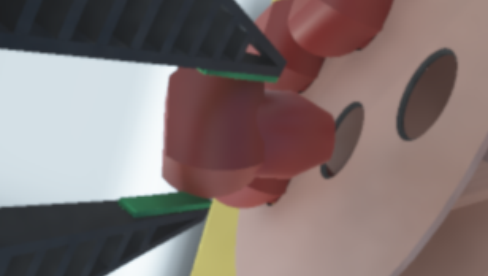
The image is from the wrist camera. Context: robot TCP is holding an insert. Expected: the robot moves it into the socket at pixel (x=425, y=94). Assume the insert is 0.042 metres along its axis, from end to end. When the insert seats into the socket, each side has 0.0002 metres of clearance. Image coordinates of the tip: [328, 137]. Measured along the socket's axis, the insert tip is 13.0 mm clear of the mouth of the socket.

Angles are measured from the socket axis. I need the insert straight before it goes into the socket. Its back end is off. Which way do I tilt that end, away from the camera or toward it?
Toward the camera.

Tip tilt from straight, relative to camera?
4° toward the camera.

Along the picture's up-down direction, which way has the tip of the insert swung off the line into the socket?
Upward

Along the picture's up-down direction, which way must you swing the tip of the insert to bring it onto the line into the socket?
Downward

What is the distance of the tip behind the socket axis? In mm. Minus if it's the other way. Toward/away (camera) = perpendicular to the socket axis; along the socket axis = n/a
13.0

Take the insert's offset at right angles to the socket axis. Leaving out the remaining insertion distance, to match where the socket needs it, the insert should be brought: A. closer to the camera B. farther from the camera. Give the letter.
A

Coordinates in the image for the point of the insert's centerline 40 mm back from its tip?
[172, 128]

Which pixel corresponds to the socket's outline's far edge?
[406, 88]

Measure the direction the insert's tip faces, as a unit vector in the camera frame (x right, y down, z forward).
[0.98, 0.06, 0.17]

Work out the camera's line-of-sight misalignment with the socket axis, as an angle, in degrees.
64°

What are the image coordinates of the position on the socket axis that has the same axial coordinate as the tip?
[380, 72]

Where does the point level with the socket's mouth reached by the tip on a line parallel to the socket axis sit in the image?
[371, 156]
